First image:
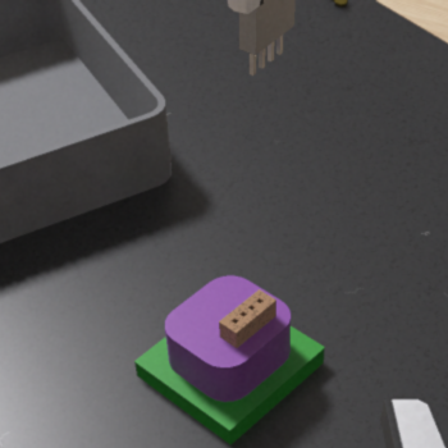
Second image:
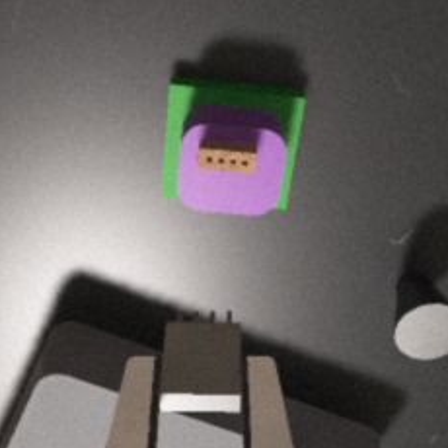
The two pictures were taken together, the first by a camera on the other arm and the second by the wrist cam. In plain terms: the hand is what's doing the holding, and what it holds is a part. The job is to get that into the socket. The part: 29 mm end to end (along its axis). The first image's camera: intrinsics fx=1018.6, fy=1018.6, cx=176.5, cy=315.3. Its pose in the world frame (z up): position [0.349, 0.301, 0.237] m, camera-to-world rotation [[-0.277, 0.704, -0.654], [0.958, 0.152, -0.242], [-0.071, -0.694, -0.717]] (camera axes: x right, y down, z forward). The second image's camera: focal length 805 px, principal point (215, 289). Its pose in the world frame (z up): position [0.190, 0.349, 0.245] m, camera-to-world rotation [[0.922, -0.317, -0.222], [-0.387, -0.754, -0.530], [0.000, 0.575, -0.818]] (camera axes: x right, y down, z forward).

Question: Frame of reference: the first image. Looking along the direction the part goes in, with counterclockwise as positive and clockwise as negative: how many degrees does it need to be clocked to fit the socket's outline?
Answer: -6.0°
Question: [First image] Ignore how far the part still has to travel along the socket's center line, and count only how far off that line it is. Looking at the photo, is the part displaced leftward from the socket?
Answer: No
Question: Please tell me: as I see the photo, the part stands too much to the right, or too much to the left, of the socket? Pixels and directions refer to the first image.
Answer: Too much to the right
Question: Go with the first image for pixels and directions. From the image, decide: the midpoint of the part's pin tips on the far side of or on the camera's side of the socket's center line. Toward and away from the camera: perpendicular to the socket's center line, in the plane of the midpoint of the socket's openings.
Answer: far side
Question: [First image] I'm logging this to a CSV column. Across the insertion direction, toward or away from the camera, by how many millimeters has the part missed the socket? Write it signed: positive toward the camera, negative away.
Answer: -3
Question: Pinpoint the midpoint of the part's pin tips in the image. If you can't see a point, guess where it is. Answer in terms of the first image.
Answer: (266, 63)
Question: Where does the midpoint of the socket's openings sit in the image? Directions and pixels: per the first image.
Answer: (247, 310)
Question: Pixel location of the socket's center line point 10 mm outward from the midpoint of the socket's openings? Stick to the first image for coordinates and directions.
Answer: (247, 285)
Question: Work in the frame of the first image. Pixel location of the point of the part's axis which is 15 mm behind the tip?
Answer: (267, 4)
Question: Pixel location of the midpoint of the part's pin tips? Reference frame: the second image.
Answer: (204, 312)
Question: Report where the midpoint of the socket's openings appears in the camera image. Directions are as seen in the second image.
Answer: (227, 161)
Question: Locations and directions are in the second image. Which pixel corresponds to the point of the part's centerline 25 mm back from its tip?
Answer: (200, 389)
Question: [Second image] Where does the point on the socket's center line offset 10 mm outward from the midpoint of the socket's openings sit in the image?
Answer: (227, 177)
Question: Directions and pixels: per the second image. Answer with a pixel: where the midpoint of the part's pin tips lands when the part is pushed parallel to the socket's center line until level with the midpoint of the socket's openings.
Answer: (207, 152)
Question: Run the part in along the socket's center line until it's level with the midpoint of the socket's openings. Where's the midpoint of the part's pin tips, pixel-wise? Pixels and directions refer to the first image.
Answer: (268, 302)
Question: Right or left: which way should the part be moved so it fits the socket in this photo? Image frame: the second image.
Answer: right
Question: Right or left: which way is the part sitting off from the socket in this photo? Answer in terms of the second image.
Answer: left
